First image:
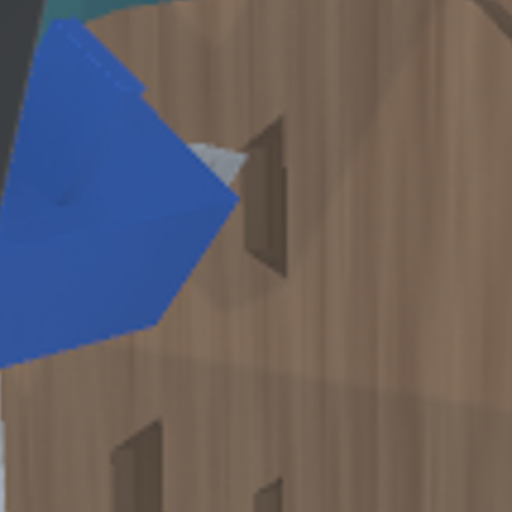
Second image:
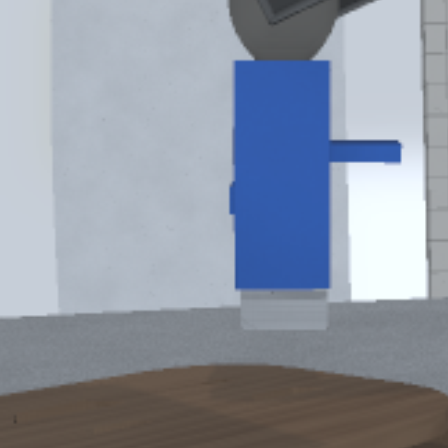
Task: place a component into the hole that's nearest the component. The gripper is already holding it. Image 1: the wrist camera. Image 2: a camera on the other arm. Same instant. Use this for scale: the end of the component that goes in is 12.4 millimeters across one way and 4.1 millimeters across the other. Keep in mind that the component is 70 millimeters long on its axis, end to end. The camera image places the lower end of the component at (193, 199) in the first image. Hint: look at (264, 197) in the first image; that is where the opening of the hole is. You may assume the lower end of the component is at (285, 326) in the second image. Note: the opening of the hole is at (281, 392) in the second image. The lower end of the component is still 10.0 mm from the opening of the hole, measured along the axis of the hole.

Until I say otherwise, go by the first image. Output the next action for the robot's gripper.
Swing the component's back end 5° toward the top of the picture and 7° to the far side, pivoting on its leading end. Turn it 43° counterclockwise, as seen from its back end. Move the component 1.0 mm to the far side. Then guide it straight in.
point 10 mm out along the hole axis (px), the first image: (184, 203)
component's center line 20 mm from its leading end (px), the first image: (39, 232)
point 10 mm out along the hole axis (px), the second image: (278, 325)
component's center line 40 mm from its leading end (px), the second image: (283, 47)
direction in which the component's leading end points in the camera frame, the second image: [-0.02, 0.96, 0.28]
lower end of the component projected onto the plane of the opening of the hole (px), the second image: (287, 393)
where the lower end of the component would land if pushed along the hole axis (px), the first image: (273, 193)

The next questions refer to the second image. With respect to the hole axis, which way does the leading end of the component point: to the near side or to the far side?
far side

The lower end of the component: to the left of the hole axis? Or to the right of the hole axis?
right

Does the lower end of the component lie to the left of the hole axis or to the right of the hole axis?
right

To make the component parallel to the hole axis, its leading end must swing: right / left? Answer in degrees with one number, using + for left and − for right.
-1
